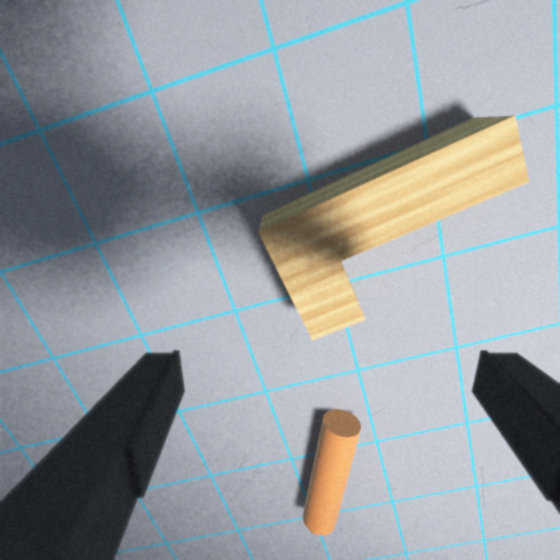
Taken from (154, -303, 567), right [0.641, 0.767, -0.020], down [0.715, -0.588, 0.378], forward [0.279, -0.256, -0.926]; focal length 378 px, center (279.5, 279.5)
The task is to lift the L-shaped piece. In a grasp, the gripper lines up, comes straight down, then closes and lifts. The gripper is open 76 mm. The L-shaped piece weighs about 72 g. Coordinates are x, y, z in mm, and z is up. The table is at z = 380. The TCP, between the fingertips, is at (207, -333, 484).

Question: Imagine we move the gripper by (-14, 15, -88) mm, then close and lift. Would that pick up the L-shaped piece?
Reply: No

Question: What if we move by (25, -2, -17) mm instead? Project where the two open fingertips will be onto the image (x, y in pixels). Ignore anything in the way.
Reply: (247, 392) and (483, 392)

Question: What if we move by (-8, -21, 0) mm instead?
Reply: (105, 393) and (388, 393)

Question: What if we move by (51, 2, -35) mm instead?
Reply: (303, 400) and (504, 401)

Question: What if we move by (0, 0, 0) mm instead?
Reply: (182, 371) and (474, 371)

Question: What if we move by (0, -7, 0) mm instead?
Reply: (164, 384) and (450, 385)

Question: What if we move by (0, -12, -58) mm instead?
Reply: (198, 302) and (383, 301)
